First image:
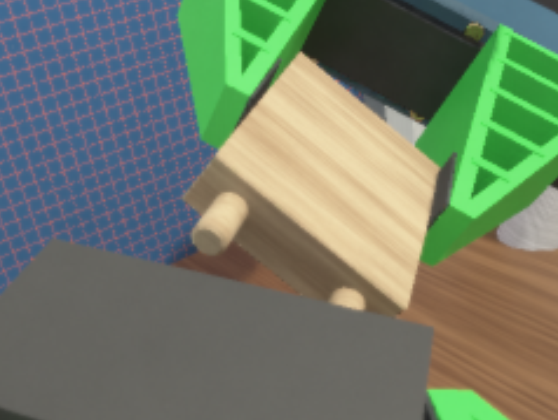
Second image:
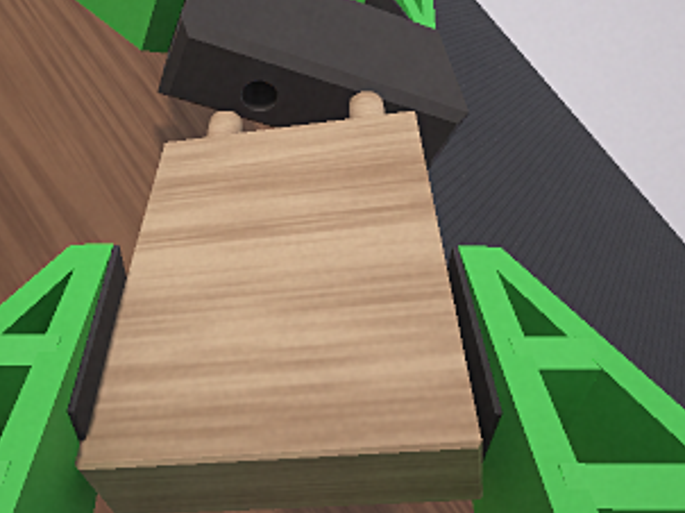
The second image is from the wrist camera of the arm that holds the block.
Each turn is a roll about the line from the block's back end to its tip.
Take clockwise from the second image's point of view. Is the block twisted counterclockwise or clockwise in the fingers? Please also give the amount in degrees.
Counterclockwise, 11.1 degrees
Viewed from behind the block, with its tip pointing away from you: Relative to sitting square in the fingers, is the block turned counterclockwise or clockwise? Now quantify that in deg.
Counterclockwise, 11.1 degrees
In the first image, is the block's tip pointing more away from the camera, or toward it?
Toward
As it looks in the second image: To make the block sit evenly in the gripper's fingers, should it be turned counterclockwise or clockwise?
Clockwise
